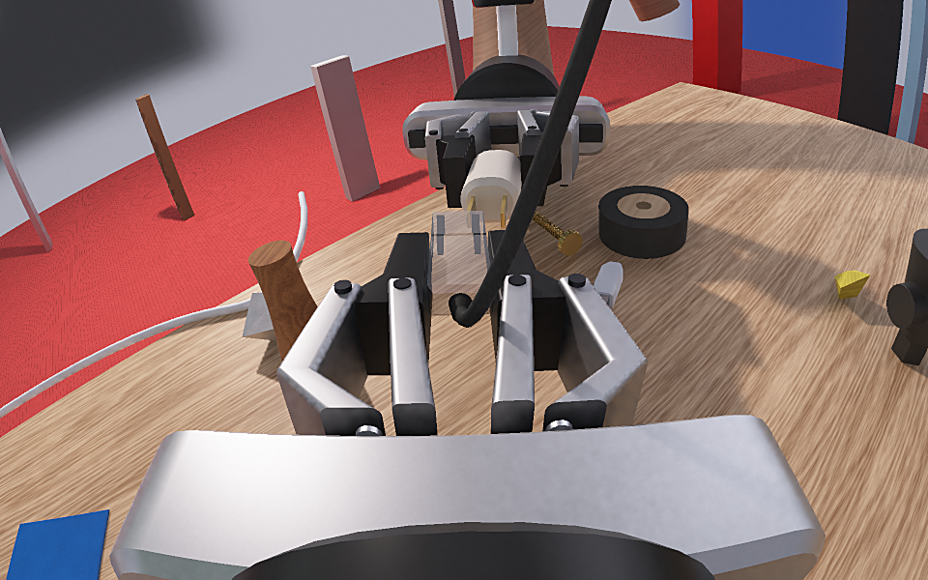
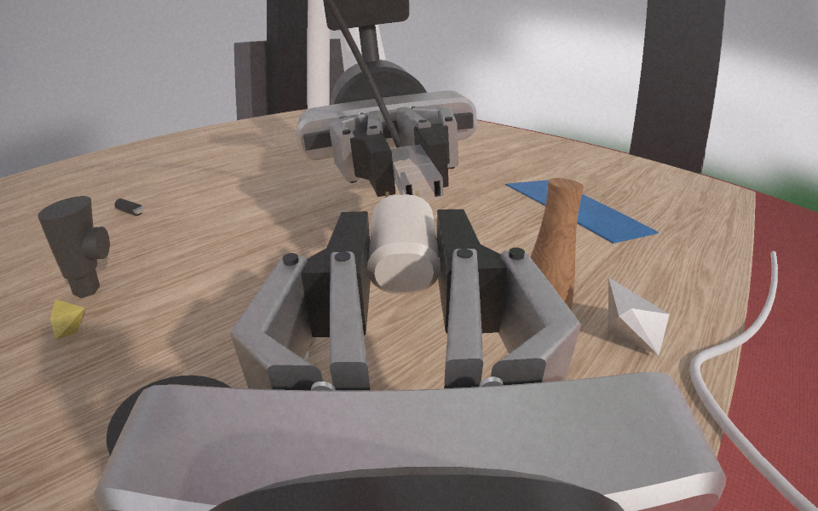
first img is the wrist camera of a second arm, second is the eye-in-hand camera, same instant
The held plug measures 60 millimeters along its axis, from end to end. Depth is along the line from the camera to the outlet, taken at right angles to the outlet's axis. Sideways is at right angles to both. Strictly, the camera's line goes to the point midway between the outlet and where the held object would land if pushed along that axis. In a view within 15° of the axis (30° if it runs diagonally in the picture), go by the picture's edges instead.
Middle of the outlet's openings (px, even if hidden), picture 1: [458, 223]
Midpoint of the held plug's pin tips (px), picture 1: [485, 220]
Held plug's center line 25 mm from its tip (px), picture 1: [491, 195]
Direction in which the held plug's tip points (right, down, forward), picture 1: [-0.13, 0.52, -0.84]
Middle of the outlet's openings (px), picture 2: [423, 190]
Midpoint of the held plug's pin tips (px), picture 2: [402, 197]
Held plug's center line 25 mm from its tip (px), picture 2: [402, 223]
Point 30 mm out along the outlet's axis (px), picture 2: [439, 220]
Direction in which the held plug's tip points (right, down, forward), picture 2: [-0.02, -0.51, 0.86]
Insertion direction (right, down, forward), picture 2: [-0.17, -0.50, 0.85]
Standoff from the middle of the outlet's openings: 3.0 mm
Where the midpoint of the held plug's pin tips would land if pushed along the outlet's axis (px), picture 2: [401, 194]
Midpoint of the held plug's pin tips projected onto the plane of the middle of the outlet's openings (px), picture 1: [485, 224]
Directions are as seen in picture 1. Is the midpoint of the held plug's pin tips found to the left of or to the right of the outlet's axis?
Right
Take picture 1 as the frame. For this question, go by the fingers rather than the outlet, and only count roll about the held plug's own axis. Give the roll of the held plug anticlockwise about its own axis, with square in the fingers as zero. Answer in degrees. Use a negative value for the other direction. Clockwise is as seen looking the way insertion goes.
0
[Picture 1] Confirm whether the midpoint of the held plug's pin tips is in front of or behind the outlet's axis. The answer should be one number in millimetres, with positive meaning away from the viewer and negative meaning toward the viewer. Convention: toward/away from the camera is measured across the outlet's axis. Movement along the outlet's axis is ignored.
1.0
